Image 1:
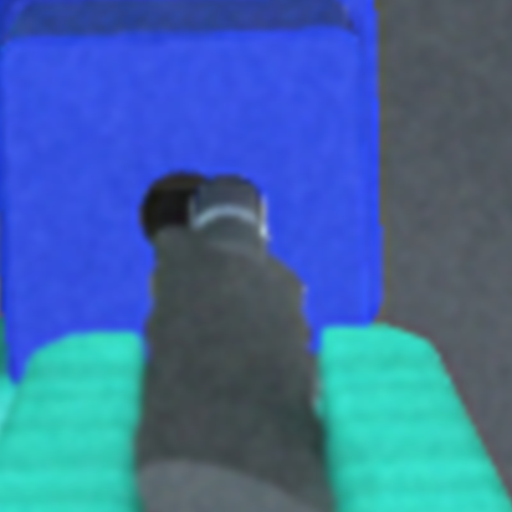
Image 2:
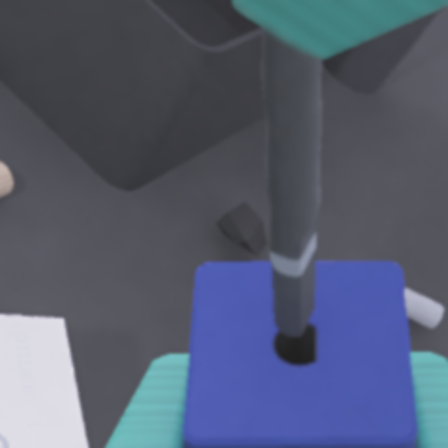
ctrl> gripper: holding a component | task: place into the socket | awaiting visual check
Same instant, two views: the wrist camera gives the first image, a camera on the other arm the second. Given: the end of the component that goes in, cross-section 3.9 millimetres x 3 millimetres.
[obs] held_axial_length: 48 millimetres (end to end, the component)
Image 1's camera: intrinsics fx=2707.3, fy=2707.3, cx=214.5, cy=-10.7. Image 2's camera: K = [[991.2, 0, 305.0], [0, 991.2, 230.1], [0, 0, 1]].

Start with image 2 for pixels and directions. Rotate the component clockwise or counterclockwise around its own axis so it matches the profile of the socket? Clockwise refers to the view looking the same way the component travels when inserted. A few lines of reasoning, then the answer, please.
Across its tip, its midline runs from [279, 313] to [312, 324]
Matched to the socket, that would run from [278, 319] to [314, 318]
So it's rolled about 23° clockwise
Final answer: counterclockwise

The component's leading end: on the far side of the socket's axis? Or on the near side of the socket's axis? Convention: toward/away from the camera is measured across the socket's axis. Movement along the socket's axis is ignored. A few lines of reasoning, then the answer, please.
Image 2: tip at [296, 319], socket at [299, 343]
Image 1: tip at [227, 209], socket at [183, 215]
Let g be the gap along the axis, d the offset away from image 2's camera, and s the offset to the right in image 2
s ≈ -0.3 mm
In image 2 it looks 2.1 mm out along the axis: 0.57 g + 0.82 d = 2.1
In image 1 it looks 2.2 mm across the axis (right is positive): 1.0 d + 0.08 s = 2.2
Solving: g = 0.5 mm, d = 2.2 mm
Final answer: far side

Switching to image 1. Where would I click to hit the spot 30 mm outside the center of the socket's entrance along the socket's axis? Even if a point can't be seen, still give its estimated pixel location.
[175, 373]

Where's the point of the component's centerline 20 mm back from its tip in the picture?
[229, 306]

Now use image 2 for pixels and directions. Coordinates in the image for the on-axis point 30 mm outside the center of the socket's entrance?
[298, 60]

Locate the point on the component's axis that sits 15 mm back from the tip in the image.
[294, 197]

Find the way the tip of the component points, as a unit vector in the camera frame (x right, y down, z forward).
[0.00, 0.66, 0.75]

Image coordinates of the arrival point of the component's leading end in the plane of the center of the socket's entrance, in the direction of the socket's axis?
[296, 322]

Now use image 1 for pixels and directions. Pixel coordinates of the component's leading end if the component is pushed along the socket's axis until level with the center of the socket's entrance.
[227, 208]
